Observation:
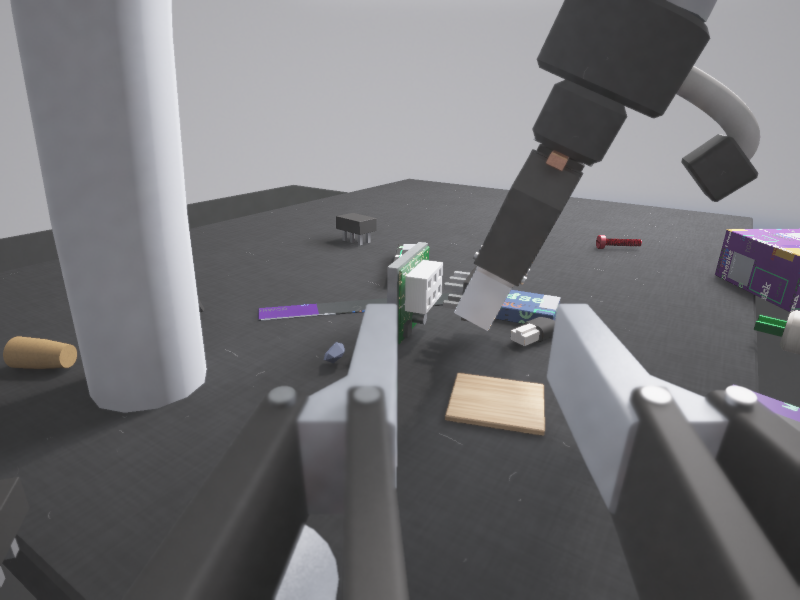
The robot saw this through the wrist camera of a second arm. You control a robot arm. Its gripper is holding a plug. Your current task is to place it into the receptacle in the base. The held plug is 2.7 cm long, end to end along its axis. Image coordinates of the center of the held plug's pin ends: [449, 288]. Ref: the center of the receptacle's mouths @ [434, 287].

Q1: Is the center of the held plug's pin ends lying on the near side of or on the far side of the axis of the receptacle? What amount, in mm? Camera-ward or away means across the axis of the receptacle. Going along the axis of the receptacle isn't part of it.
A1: Hard to tell from this view: probably between 2.0 mm to the near side and 9.0 mm to the far side. I'd look again from closer, or from another side.
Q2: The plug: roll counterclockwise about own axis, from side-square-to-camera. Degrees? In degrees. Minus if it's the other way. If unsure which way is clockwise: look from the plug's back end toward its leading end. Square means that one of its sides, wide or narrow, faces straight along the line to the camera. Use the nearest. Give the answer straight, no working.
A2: 21
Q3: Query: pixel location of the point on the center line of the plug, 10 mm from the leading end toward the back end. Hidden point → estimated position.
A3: [464, 290]
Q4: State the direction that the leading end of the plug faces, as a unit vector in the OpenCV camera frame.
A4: [-0.94, -0.14, 0.31]
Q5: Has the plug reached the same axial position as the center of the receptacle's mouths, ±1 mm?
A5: No
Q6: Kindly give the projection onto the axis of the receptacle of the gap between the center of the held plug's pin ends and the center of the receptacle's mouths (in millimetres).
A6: 9.8
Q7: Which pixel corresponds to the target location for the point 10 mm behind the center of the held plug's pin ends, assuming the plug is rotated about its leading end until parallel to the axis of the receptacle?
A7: [464, 290]
